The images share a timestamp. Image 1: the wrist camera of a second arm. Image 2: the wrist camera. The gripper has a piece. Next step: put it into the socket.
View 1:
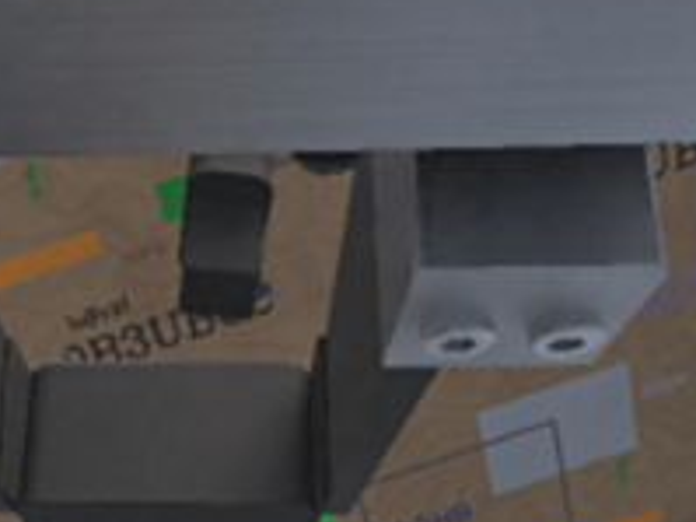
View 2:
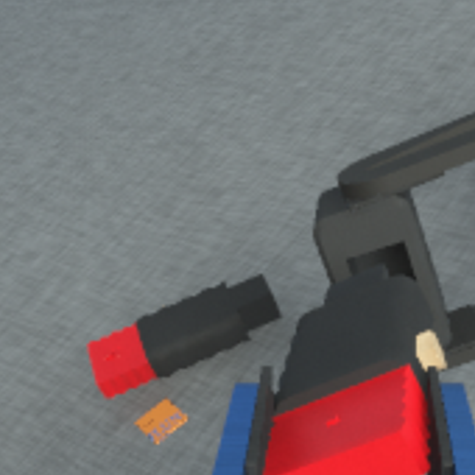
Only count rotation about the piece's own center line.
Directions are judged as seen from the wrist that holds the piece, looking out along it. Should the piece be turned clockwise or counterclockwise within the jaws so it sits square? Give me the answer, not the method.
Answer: Clockwise
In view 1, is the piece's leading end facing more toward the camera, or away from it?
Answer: Toward
